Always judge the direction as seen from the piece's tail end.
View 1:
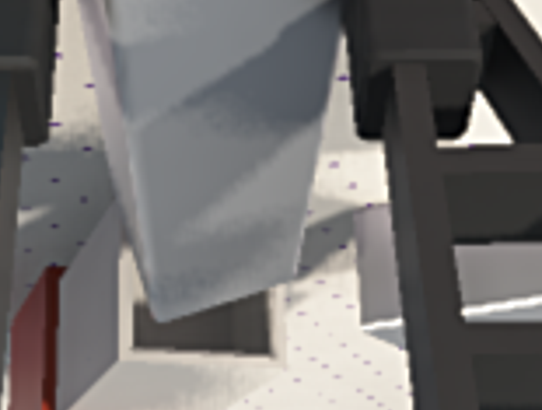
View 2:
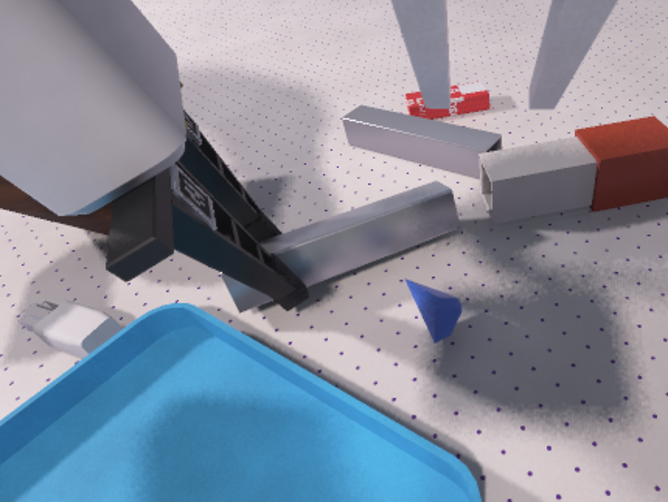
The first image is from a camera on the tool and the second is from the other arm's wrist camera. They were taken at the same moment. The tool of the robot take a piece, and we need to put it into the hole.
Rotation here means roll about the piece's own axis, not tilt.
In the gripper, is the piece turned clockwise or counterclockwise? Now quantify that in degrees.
17 deg counterclockwise

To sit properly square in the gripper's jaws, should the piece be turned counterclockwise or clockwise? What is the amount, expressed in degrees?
17 deg clockwise

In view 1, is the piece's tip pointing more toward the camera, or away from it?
away
